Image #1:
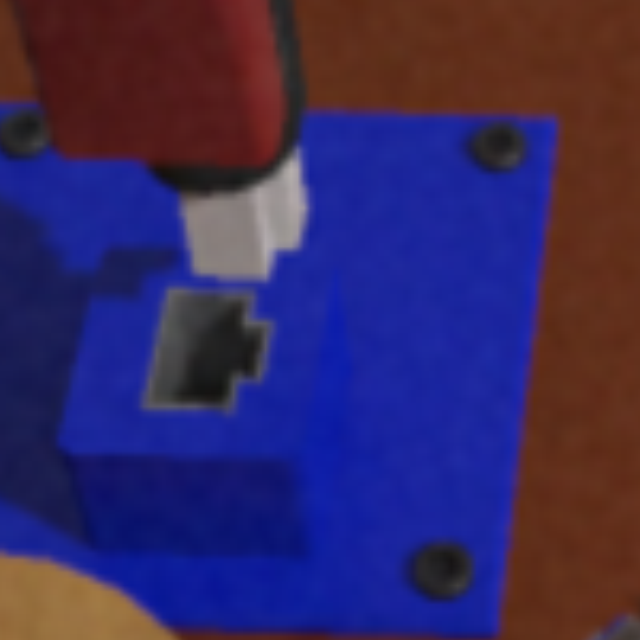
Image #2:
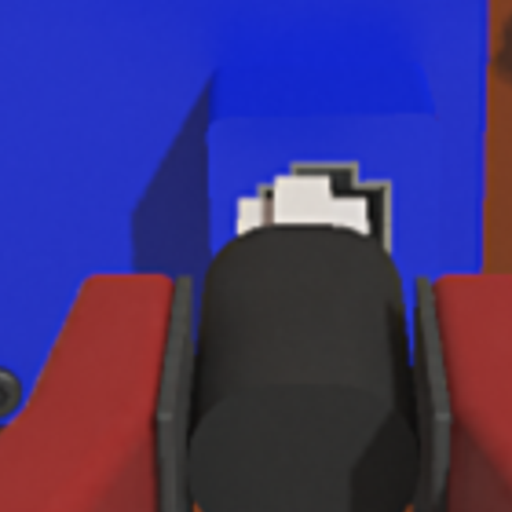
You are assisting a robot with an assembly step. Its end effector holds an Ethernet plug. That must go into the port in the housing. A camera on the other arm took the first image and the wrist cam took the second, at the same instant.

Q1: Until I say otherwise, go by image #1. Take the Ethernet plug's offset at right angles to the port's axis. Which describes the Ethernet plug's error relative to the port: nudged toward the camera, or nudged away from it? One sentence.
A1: It's nudged away from the camera.
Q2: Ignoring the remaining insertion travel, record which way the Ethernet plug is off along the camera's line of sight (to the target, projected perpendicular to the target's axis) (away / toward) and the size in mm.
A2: Away, 0.8 mm
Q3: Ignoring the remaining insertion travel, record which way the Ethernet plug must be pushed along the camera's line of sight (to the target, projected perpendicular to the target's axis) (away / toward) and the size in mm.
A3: Toward, 0.8 mm
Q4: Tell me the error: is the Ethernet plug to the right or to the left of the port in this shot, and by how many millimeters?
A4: To the right, 6.1 millimeters
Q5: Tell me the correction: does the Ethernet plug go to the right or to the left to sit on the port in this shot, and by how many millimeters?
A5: To the left, 6.1 millimeters
